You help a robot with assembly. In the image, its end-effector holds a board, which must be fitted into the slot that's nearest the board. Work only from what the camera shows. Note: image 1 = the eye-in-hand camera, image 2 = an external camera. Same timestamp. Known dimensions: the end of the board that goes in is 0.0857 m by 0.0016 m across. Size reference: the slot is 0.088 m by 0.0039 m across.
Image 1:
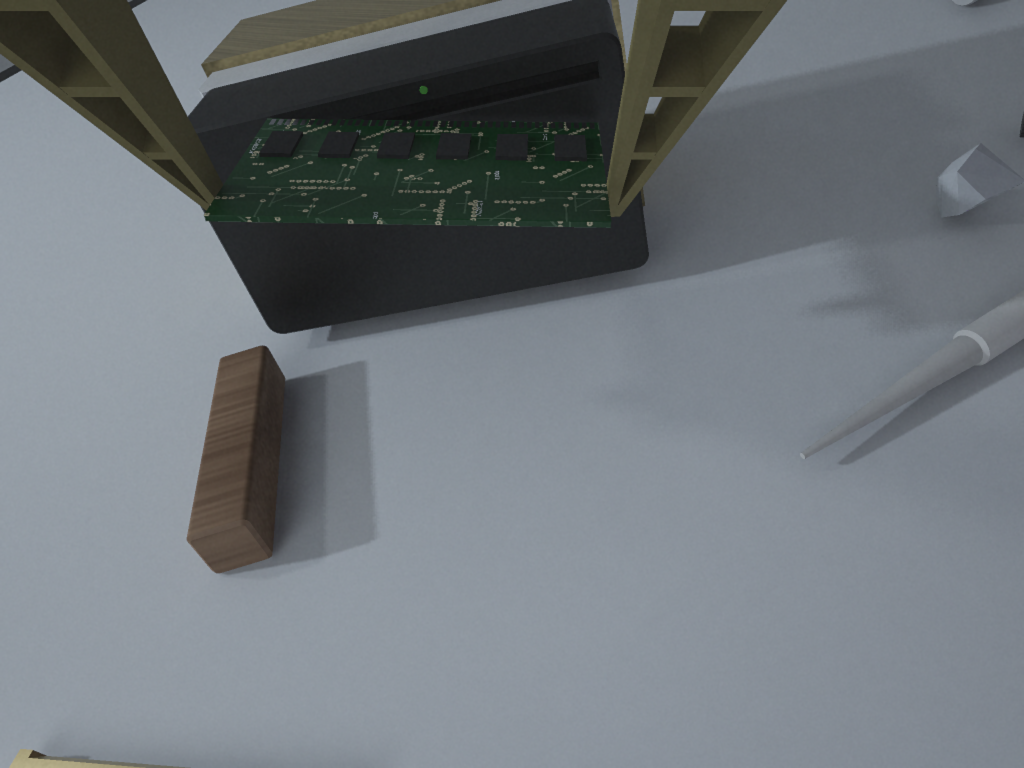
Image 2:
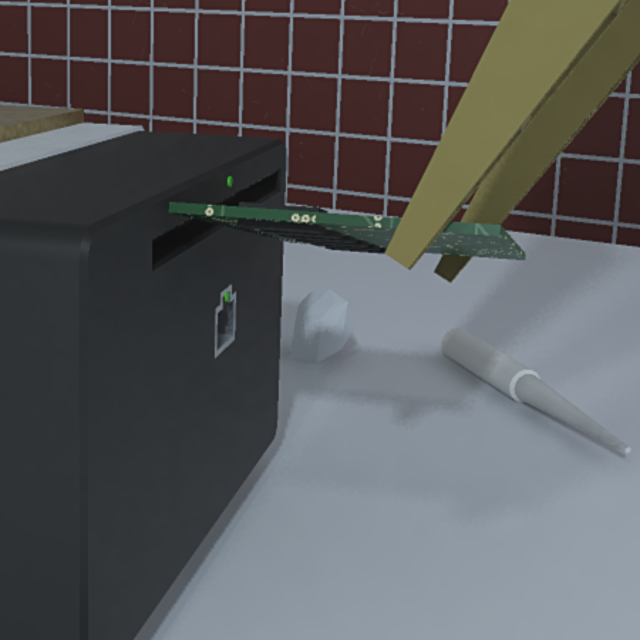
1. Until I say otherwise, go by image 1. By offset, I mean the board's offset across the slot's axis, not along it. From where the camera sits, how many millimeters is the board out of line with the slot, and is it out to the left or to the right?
1.3 mm, to the right

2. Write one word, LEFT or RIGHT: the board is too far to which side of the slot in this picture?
RIGHT

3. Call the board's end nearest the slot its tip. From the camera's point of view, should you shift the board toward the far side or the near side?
The near side

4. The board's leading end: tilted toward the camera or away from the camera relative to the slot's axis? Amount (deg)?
0°

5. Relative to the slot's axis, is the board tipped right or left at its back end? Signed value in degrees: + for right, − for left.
-1

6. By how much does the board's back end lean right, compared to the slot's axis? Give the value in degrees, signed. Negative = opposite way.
-1

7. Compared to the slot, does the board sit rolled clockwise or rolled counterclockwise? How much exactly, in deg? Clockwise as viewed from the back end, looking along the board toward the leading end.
clockwise, 13°
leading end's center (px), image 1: (432, 123)
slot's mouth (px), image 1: (429, 109)
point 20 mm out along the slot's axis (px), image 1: (422, 143)
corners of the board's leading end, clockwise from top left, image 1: (275, 118), (590, 122), (590, 128), (276, 124)
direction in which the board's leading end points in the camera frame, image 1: [0.03, -0.67, 0.74]
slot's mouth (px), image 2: (228, 210)
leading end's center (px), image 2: (239, 225)
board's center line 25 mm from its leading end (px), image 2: (373, 235)
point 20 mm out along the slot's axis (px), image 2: (335, 217)
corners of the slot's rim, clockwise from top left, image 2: (153, 241), (280, 170), (280, 188), (153, 267)
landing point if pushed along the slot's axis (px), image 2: (227, 225)
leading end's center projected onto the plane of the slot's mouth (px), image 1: (433, 119)

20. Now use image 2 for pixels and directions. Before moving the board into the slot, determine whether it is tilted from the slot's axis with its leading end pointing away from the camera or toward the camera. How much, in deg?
away, 1°
